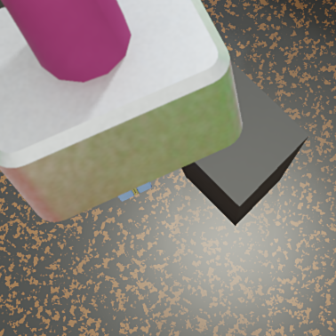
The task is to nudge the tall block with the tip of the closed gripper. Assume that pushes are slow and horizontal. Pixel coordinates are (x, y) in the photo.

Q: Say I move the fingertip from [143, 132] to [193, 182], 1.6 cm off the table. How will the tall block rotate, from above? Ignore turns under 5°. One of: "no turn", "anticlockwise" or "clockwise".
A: anticlockwise
